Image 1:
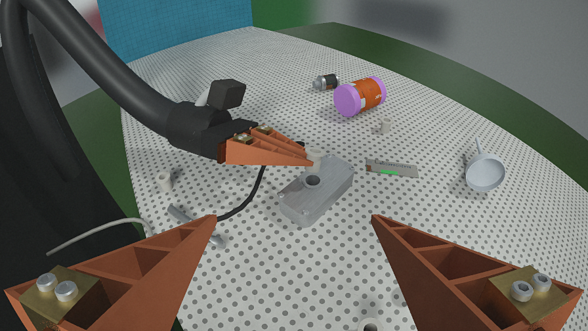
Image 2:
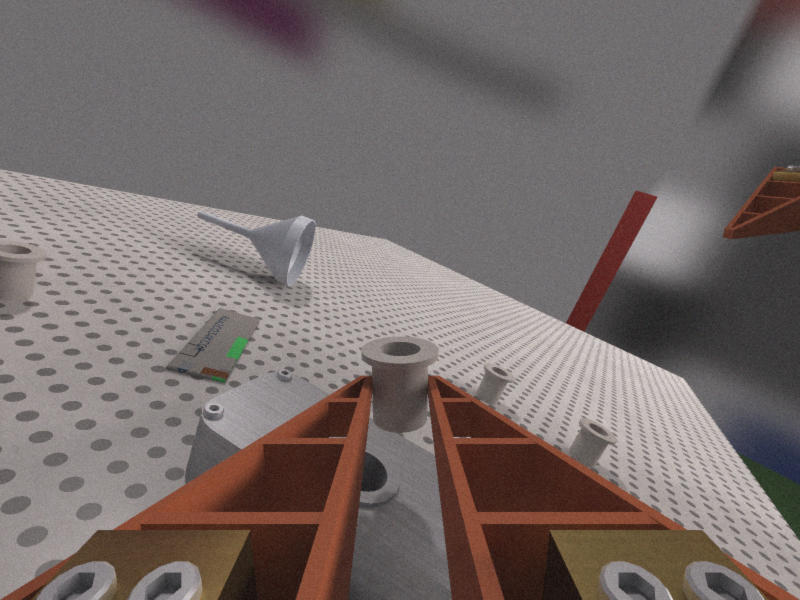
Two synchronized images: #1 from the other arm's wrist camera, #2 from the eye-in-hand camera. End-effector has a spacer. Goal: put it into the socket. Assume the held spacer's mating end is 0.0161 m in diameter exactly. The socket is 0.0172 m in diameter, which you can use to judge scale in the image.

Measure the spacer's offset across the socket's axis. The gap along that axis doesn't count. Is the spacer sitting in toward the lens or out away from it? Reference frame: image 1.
in
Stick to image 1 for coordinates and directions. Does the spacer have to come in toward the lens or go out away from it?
out
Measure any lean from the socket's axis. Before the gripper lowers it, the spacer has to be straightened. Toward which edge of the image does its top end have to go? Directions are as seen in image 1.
Left
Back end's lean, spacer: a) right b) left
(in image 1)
a
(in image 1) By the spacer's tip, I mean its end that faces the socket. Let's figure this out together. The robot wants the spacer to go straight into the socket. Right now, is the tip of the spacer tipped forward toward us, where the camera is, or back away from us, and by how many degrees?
Forward toward us, 19 degrees.
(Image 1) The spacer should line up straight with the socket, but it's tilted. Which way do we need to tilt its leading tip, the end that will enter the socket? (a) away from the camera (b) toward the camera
a
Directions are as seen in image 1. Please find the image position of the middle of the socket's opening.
(312, 180)
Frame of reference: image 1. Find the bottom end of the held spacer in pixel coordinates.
(311, 169)
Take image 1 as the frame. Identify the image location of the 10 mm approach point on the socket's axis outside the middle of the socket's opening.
(313, 174)
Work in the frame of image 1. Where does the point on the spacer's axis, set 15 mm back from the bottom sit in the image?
(314, 156)
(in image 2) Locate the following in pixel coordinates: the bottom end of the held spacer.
(400, 417)
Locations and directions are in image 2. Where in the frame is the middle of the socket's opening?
(361, 469)
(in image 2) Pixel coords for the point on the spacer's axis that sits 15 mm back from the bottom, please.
(400, 370)
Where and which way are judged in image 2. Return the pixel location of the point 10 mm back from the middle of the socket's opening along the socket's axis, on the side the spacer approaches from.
(372, 443)
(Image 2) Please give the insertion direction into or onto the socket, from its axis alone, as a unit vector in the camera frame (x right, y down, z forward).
[-0.36, 0.90, 0.25]
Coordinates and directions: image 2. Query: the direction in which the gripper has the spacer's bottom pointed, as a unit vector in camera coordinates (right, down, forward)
[0.00, 0.97, 0.22]
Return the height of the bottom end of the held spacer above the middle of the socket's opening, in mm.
21
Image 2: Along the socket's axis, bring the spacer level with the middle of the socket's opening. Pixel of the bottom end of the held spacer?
(375, 473)
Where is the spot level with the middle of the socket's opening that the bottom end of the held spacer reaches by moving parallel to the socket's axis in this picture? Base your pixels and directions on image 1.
(311, 182)
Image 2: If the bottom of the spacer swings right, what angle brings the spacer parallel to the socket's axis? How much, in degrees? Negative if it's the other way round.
-21
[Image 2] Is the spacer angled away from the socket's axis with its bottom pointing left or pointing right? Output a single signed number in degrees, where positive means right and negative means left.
+21
